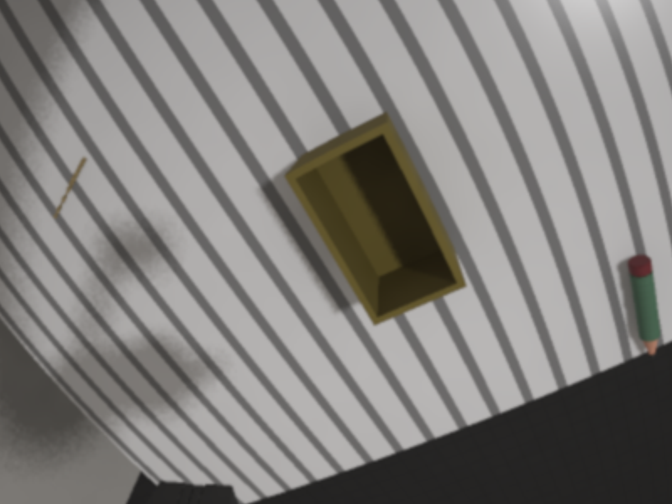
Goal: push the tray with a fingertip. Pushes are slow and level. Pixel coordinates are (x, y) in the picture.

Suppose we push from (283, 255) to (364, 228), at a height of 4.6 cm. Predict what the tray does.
It slides along with almost no turn.
